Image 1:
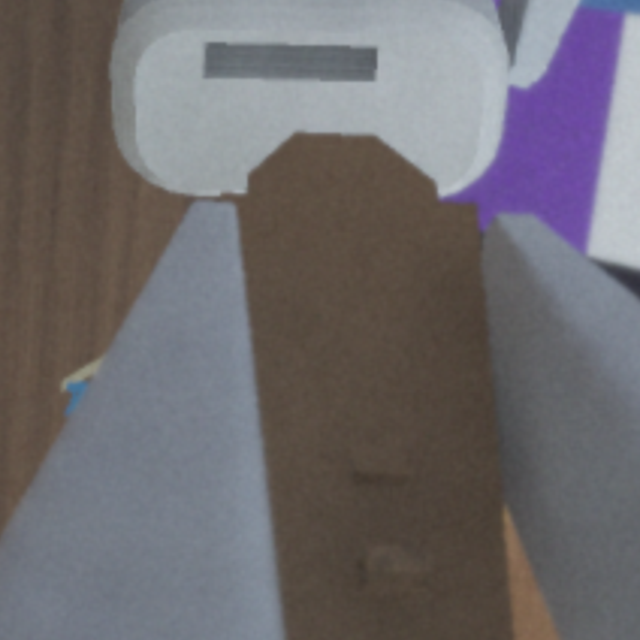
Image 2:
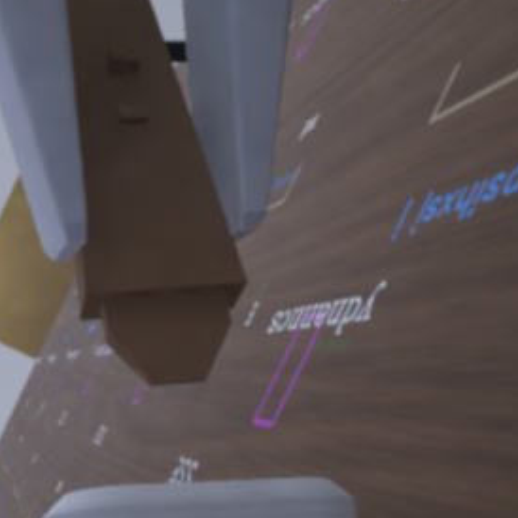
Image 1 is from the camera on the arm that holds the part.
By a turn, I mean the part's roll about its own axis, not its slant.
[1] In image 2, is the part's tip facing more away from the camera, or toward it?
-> toward
